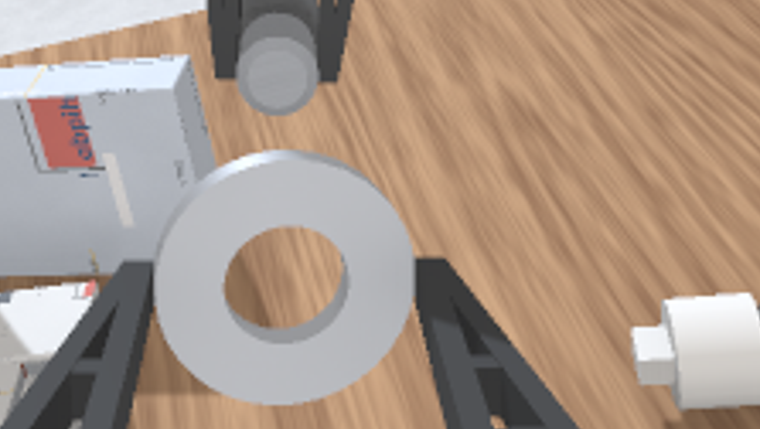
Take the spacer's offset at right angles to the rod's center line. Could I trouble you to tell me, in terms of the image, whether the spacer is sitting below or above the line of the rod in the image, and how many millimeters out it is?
Below, 8.1 mm
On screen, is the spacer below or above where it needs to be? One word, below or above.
below
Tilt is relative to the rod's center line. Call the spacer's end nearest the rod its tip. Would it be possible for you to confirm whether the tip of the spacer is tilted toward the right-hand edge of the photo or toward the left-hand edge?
It is tilted toward the left-hand edge.
